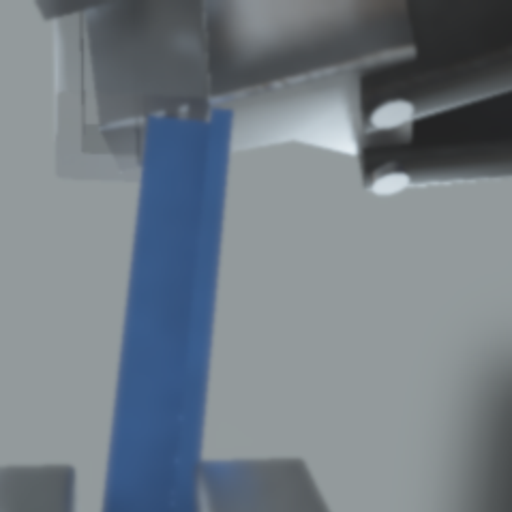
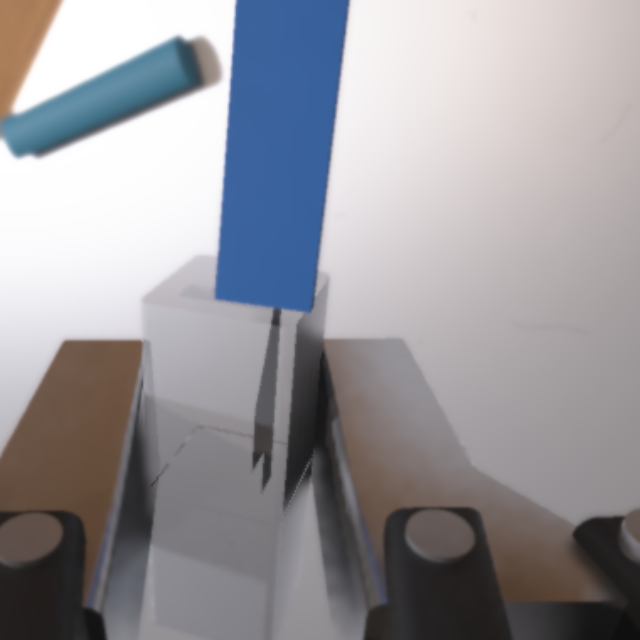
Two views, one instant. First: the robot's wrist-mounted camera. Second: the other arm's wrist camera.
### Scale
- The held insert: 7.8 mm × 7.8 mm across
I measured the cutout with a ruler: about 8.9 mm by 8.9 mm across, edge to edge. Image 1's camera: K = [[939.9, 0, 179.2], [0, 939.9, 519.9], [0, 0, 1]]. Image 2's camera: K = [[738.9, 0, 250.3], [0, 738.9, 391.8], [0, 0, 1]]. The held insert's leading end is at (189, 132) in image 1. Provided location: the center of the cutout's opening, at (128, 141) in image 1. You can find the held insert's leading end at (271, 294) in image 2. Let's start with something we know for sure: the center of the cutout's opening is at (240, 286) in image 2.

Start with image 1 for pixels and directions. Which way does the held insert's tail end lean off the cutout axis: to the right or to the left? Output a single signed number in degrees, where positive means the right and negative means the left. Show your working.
Tip at (189, 132)
30 mm back along its center line: (157, 429)
If it were straight, that would be at (202, 432)
The difference has a component of 45.2 px to the left
At about 11.28 px/mm, that's 45.2 / 11.28 = 4.0 mm
Its tail end leans asin(4.0 / 30) = 8° that way, so its tip points to the right
So: -8
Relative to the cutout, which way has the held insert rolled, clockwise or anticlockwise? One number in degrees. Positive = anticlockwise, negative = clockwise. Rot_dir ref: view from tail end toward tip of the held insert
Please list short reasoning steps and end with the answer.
Across its tip, its midline runs from (148, 127) to (229, 136)
Matched to the cutout, that would run from (148, 125) to (229, 139)
So it's rolled about 6° anticlockwise
So: 6
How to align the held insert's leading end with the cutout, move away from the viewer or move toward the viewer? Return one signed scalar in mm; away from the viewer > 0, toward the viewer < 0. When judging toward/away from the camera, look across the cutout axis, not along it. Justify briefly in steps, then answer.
Image 1: tip at (189, 132), cutout at (128, 141)
Image 2: tip at (271, 294), cutout at (240, 286)
Let g be the gap along the axis, d the offset away from image 1's camera, and s the offset to the right in image 1
s ≈ 5.9 mm
In image 1 it looks -0.7 mm out along the axis: 0.83 g + 0.56 d - 0.02 s = -0.7
In image 2 it looks 2.6 mm across the axis (right is positive): -0.98 d - 0.18 s = 2.6
Solving: g = 1.8 mm, d = -3.7 mm
So: 3.7
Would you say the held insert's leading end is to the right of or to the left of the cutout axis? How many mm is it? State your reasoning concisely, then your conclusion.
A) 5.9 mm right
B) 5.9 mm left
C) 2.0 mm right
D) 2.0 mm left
Tip at (189, 132), cutout at (128, 141)
Gap along the axis ≈ 1.9 mm
Pushed straight in, it lands at (188, 114)
Its miss has a component of 60.5 px to the right
Scale that way ≈ 10.2 px/mm
Offset = 60.5 / 10.2 = 5.9 mm
So: A
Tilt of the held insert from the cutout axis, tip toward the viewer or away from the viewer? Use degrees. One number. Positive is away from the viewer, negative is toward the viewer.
1
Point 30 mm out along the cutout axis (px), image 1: (137, 428)
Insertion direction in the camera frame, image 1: [-0.04, -0.98, 0.21]
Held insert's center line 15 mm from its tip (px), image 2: (289, 105)
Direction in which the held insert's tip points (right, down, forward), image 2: [-0.08, 0.92, 0.37]
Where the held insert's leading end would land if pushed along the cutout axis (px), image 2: (269, 315)
